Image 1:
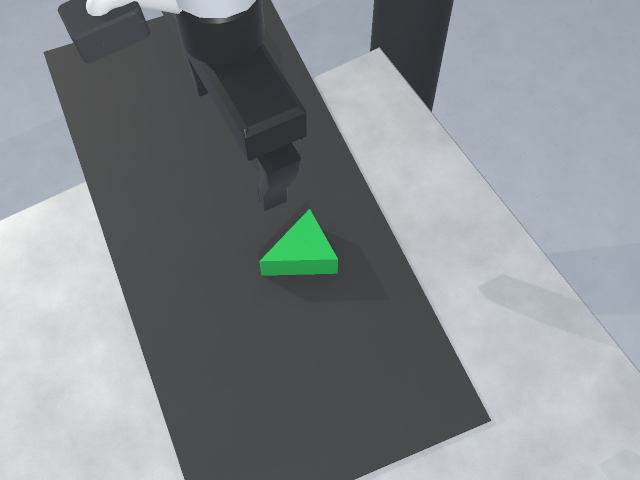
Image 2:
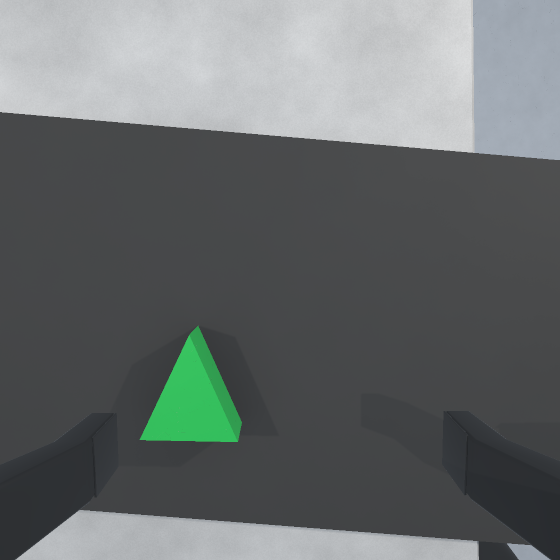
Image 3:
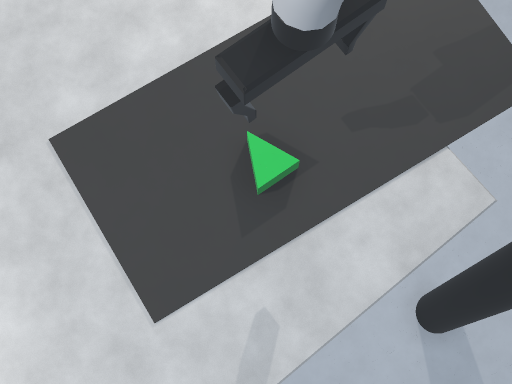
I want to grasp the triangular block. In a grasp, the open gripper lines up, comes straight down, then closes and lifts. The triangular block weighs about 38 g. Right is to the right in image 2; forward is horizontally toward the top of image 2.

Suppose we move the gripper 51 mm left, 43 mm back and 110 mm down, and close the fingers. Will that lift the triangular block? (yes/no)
yes

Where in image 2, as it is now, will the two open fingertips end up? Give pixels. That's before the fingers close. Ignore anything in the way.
(97, 428) and (283, 427)

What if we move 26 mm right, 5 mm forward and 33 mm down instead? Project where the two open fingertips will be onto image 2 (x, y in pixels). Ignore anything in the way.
(213, 391) and (479, 389)

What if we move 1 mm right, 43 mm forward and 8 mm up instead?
(105, 314) and (459, 312)

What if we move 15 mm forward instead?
(116, 395) and (444, 393)

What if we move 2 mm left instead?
(112, 439) and (436, 437)
